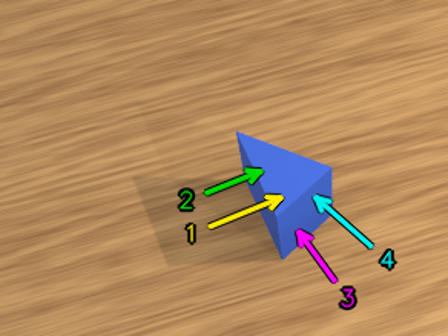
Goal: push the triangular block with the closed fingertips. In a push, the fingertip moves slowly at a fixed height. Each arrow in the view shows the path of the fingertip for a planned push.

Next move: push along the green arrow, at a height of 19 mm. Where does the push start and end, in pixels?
From (206, 192) to (260, 171)

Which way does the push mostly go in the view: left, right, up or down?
right

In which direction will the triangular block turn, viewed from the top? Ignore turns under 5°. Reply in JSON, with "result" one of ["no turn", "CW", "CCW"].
{"result": "CW"}
